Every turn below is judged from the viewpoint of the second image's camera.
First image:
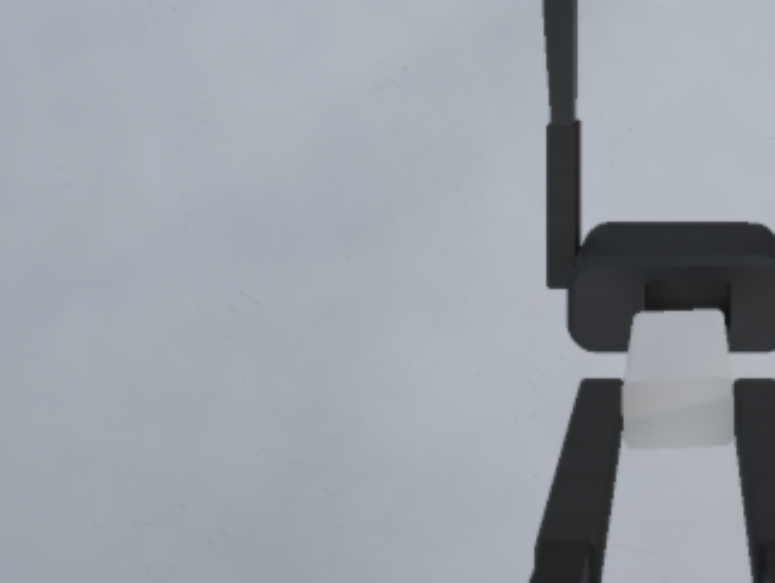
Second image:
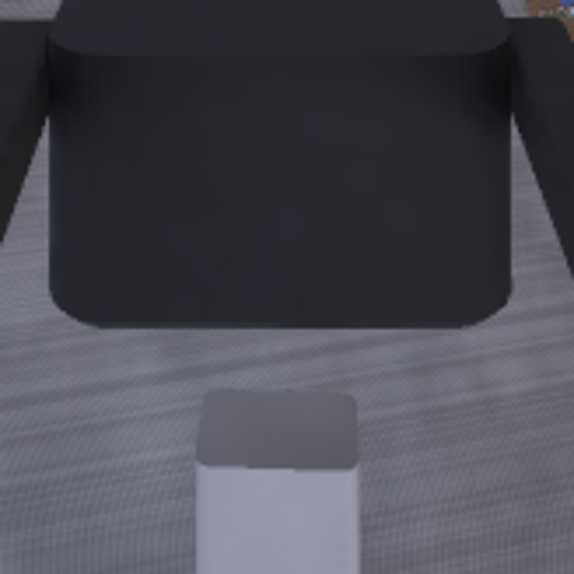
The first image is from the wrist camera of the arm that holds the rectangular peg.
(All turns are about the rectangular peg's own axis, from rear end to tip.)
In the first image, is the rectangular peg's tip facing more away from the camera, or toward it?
Away

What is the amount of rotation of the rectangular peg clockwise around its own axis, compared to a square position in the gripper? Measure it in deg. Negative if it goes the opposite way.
3
